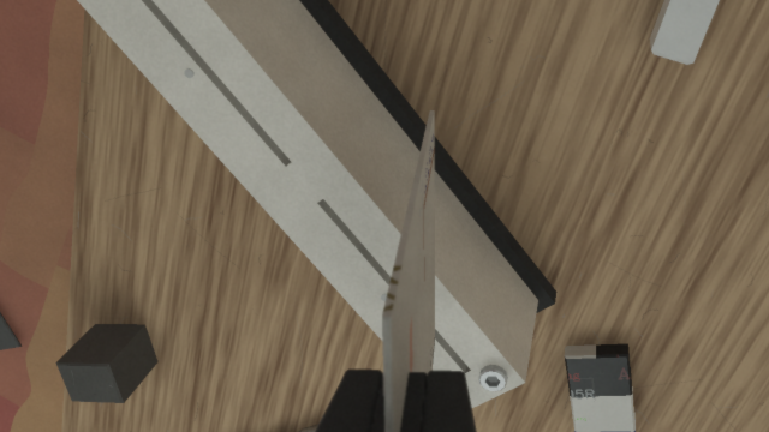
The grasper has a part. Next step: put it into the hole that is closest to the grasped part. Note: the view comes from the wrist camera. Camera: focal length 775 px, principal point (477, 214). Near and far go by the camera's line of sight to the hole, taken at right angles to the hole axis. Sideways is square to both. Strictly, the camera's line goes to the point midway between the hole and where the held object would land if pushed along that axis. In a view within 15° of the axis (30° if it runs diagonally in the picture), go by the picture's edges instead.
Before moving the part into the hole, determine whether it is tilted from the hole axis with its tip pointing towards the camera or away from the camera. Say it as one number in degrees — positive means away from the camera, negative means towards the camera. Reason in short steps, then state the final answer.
If it were straight, the part would be seen about 31° from end-on
It's seen about 23° from end-on
Its back end leans 31 - 23 = 8° towards the camera, so its tip points away from the camera
=> 8
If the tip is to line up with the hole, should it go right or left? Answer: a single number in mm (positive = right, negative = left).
-2.0
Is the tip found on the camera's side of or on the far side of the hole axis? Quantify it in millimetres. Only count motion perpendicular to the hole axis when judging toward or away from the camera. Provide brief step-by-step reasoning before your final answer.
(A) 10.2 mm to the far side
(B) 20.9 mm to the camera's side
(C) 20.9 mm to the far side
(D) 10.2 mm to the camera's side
Tip at (432, 233), hole at (397, 290)
Gap along the axis ≈ 4.7 mm
Pushed straight in, it lands at (437, 222)
Its miss has a component of 77.3 px towards the camera
Scale that way ≈ 3.7 px/mm
Offset = 77.3 / 3.7 = 20.9 mm
=> B
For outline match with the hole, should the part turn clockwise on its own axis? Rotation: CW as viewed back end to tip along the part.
no
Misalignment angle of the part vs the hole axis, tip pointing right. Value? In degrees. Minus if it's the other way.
-6
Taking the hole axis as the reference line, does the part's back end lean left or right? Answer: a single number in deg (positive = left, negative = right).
-6
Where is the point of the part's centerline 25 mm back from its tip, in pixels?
(425, 285)
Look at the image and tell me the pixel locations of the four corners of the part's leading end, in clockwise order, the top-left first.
(430, 116), (434, 116), (434, 337), (430, 337)
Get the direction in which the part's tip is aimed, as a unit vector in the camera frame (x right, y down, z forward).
[0.00, -0.36, 0.93]
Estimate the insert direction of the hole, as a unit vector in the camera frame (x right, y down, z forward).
[0.16, -0.46, 0.88]
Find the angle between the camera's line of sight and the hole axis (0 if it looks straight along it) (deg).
36
